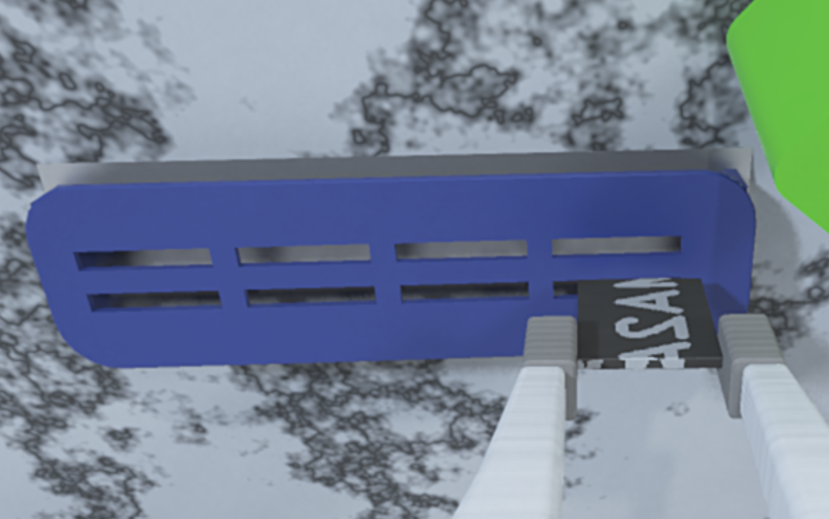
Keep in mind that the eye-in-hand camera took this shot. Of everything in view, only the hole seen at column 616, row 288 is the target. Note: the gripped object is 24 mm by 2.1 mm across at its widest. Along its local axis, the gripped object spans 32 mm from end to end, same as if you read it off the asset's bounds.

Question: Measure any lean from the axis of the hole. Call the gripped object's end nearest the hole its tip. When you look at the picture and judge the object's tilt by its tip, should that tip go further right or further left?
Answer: The tip should go further left.
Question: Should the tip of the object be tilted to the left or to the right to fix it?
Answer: The tip should be tilted to the left.
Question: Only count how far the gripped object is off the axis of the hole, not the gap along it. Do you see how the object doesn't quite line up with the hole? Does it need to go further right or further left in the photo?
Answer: It needs to go further left.
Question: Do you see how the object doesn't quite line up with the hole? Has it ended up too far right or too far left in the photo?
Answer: It's ended up too far right.
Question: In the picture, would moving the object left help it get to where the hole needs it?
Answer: Yes
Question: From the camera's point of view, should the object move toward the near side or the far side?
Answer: Toward the far side.
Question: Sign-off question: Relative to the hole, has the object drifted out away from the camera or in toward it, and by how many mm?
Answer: In toward the camera, 2.7 mm
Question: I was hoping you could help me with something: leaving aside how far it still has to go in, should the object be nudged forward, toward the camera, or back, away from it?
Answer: back
